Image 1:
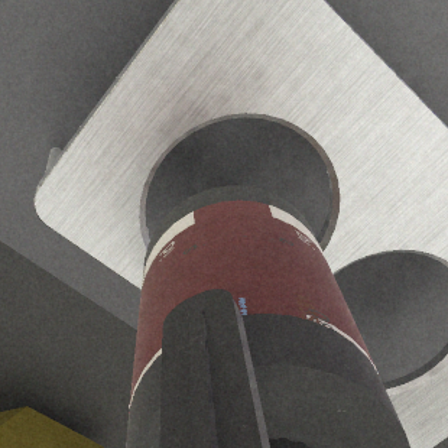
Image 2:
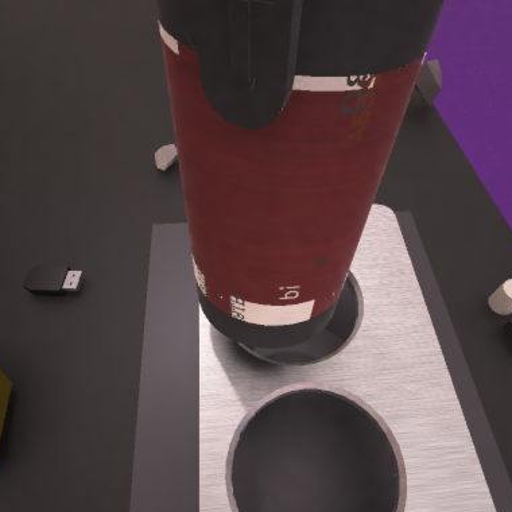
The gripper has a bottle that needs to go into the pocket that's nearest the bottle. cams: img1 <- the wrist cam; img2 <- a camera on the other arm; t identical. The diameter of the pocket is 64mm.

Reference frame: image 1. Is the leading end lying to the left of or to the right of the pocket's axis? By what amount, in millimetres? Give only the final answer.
Left, 7.0 mm

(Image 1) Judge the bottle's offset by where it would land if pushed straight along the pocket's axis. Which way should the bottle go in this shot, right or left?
It should go right.
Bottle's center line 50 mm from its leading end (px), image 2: [277, 190]
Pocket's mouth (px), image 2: [291, 298]
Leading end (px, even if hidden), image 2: [267, 292]
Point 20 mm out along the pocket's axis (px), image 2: [295, 273]
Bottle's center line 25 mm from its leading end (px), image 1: [236, 302]

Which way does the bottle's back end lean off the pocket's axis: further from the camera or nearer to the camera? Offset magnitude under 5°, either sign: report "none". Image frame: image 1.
Nearer

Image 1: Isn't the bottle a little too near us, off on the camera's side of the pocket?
No
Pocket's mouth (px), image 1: [239, 215]
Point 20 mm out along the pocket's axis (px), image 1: [246, 242]
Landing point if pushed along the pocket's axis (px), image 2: [267, 310]
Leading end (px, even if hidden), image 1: [231, 270]
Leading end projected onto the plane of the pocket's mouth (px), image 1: [226, 249]
